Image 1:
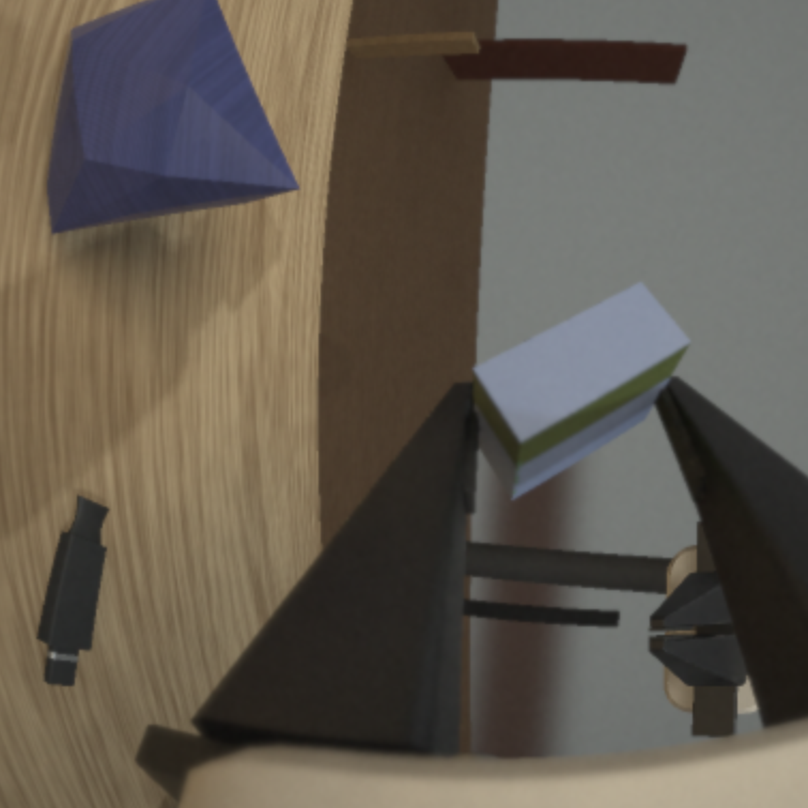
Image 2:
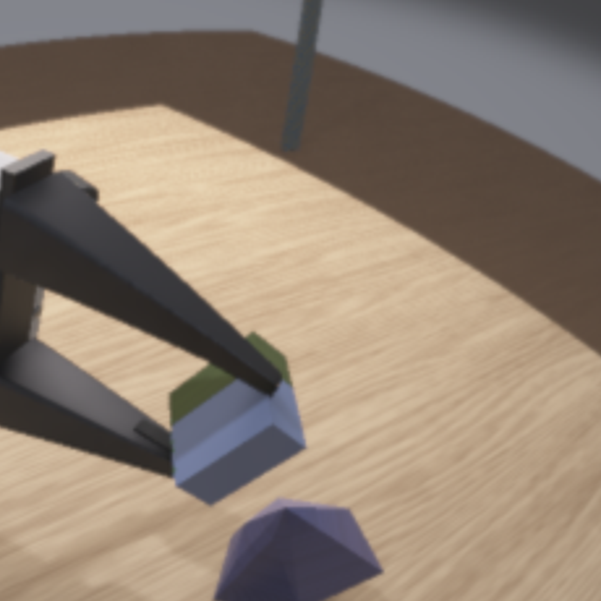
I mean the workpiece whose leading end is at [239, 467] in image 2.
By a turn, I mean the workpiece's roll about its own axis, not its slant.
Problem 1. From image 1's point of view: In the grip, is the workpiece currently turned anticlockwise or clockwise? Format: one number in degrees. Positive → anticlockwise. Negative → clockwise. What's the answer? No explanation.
+30

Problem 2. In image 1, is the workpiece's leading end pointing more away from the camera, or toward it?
Away

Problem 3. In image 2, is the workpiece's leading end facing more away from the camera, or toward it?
Toward
